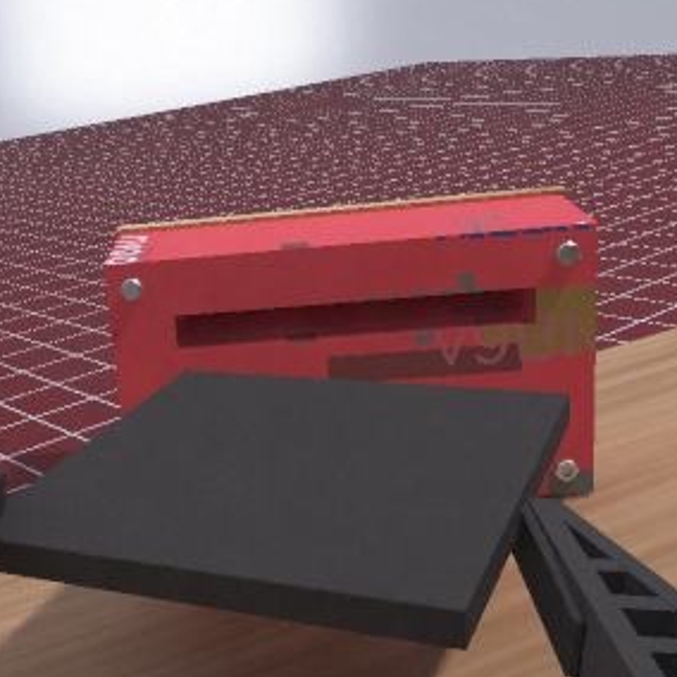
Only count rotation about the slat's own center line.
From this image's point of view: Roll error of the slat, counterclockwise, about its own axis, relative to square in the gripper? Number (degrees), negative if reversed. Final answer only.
7
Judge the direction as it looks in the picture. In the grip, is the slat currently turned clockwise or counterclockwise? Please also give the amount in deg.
counterclockwise, 7°
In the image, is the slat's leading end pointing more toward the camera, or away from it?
away
